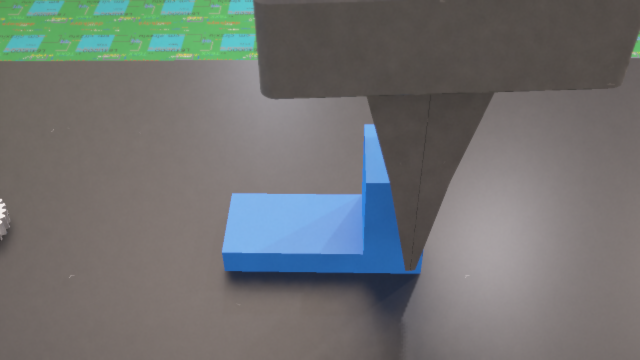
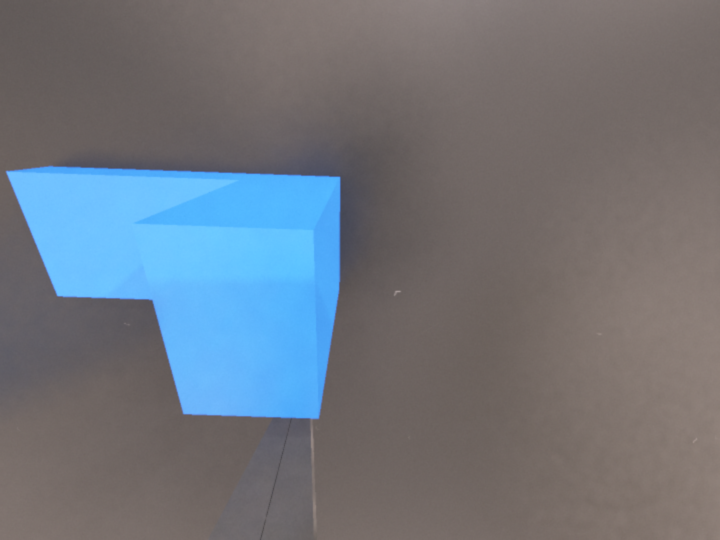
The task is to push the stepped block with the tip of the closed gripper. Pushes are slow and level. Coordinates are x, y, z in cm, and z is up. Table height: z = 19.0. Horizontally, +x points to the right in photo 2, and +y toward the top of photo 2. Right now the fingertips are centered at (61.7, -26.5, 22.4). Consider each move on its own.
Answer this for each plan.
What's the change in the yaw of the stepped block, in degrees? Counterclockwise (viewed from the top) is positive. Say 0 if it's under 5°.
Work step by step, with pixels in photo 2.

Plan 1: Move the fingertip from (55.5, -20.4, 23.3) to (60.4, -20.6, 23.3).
Center of mass: (228, 255)
Path: (51, 234) to (235, 241)
Looking along the push, its line passes 1.2 cm left of the center of mass.
Pushing on the left turns it clockwise.
Answer: -8

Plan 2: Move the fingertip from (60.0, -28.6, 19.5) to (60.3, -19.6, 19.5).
Center of mass: (228, 255)
Path: (283, 372) to (266, 182)
Looking along the push, its line passes 0.9 cm right of the center of mass.
Pushing on the right turns it counterclockwise.
Answer: 31

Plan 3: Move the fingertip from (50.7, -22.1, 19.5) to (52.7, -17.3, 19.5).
Center of mass: (228, 255)
Path: (36, 244) to (36, 112)
Looking along the push, its line passes 7.8 cm left of the center of mass.
Pushing on the left turns it clockwise.
Answer: -16

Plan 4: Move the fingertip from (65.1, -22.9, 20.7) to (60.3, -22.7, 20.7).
Center of mass: (228, 255)
Path: (396, 277) to (266, 273)
Looking along the push, its line passes 1.0 cm left of the center of mass.
Pushing on the left turns it clockwise.
Answer: -8

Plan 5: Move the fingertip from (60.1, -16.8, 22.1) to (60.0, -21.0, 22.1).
Center of mass: (228, 255)
Path: (218, 87) to (238, 242)
Looking along the push, its line passes 0.6 cm left of the center of mass.
Pushing on the left turns it clockwise.
Answer: -7

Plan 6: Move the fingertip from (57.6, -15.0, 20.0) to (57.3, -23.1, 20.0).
Center of mass: (228, 255)
Path: (151, 22) to (200, 274)
Looking along the push, its line passes 1.9 cm right of the center of mass.
Pushing on the right turns it counterclockwise.
Answer: 44
